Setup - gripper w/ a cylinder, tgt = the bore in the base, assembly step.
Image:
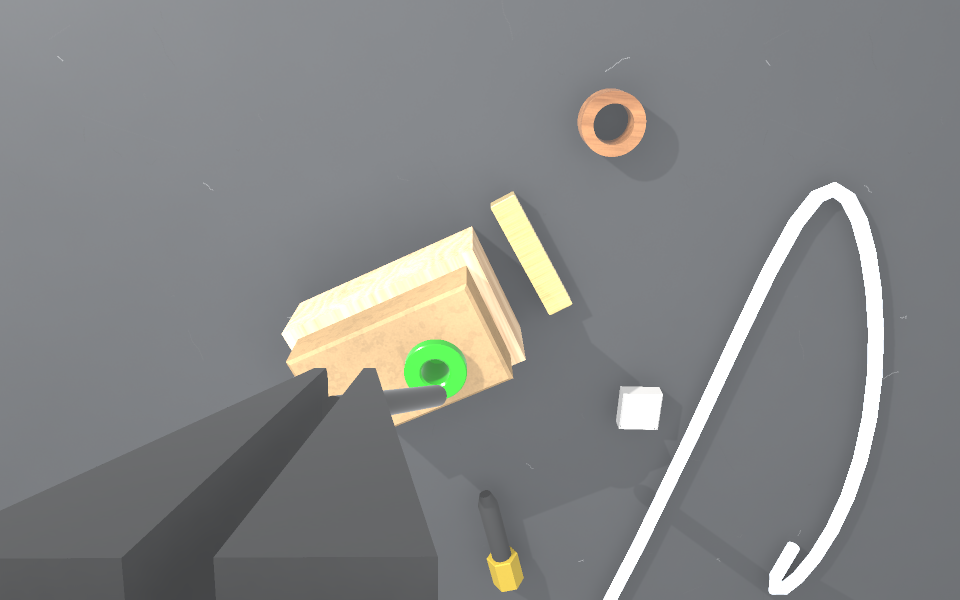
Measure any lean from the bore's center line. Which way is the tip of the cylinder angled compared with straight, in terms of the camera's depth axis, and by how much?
Away from the camera, 24°
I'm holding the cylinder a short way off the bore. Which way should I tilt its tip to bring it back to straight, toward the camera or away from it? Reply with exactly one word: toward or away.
toward
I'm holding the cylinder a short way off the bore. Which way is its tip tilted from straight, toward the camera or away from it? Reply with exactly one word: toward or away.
away
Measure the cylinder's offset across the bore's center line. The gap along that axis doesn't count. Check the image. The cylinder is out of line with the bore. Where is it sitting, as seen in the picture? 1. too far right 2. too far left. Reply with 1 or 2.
1
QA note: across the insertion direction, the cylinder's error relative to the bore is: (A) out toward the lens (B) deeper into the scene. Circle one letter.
B
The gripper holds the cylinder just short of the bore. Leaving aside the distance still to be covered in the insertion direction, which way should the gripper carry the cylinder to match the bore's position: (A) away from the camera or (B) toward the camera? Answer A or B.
B
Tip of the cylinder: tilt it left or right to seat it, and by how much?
Left by 21°
